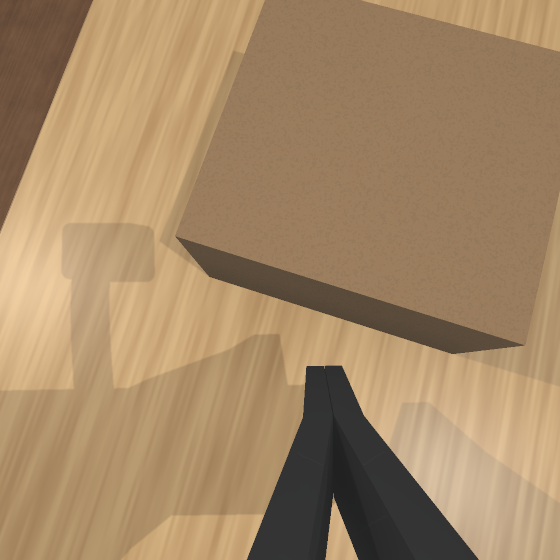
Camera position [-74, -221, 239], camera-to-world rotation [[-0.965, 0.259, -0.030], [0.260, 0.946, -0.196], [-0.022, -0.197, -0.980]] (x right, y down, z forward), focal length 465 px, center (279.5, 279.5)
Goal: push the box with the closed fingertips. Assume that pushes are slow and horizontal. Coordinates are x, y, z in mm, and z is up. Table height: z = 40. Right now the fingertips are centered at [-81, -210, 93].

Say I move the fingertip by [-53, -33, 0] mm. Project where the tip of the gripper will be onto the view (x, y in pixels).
[454, 254]

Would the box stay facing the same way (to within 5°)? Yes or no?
No

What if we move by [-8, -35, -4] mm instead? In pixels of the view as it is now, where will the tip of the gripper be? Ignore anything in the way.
[317, 287]

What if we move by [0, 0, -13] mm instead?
[321, 398]

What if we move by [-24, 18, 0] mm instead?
[418, 440]

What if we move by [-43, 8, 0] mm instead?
[467, 388]

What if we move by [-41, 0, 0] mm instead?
[453, 365]

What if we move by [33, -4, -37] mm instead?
[231, 407]

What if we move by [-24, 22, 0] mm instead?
[423, 452]
